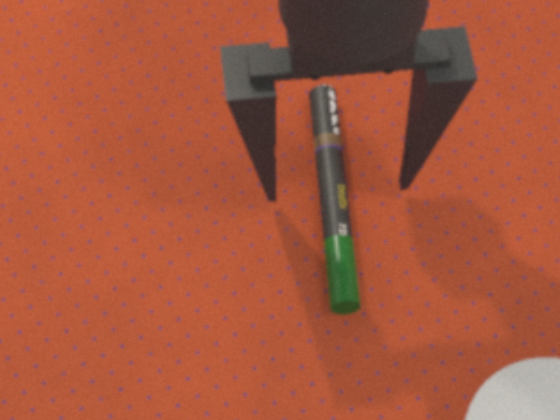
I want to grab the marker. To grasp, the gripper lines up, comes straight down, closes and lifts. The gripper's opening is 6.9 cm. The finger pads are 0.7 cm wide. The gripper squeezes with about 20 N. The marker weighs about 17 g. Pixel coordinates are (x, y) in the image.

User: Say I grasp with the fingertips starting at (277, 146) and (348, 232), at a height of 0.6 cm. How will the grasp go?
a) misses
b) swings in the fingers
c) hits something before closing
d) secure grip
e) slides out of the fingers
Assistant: c
